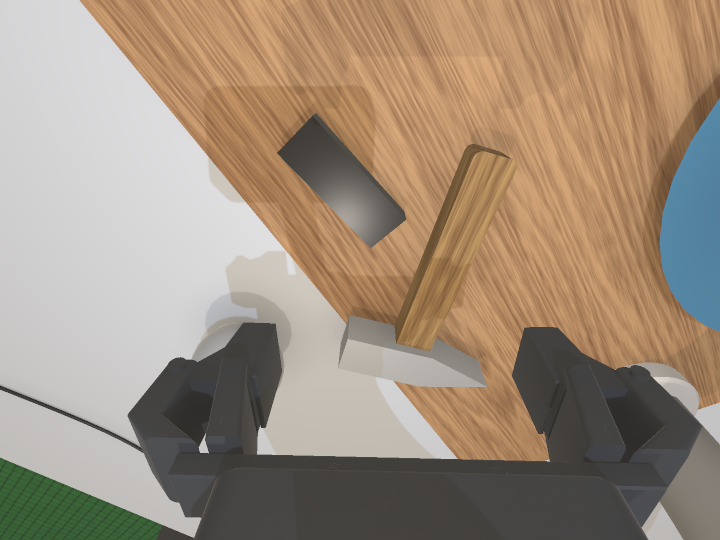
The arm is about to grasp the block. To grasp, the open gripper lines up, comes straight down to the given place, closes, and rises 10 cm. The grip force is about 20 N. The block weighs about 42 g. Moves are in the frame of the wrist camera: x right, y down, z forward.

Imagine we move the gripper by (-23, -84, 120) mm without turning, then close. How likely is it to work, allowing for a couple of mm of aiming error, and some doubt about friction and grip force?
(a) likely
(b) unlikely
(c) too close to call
a
